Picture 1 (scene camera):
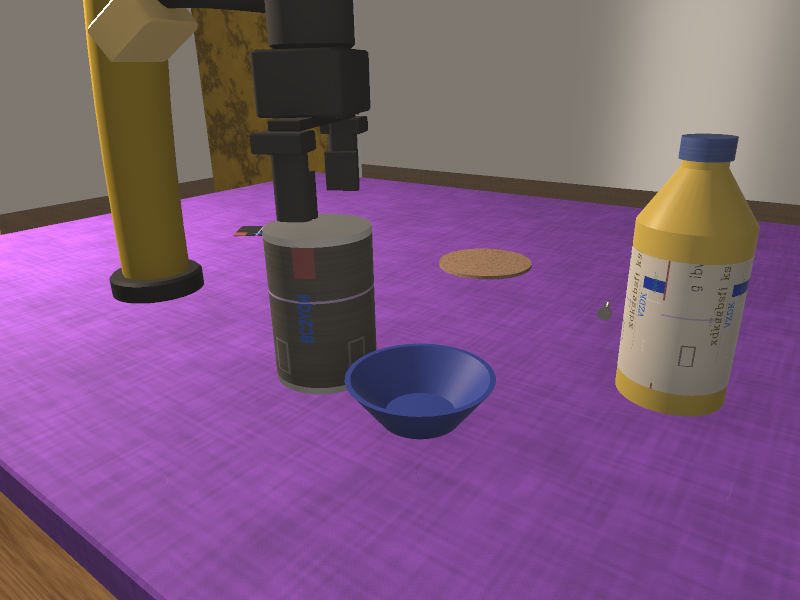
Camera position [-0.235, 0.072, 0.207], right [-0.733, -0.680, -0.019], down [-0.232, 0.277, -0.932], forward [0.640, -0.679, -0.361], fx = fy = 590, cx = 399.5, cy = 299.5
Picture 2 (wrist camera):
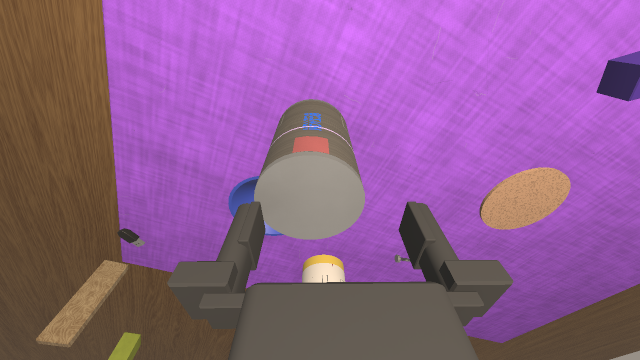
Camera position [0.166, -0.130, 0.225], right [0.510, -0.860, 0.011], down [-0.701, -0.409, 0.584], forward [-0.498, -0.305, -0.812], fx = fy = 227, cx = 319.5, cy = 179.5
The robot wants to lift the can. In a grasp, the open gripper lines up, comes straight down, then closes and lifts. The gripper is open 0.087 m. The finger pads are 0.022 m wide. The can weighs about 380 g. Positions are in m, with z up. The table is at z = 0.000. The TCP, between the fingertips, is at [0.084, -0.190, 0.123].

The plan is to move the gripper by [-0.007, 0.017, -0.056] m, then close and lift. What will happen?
It's held firmly, and lifts cleanly.
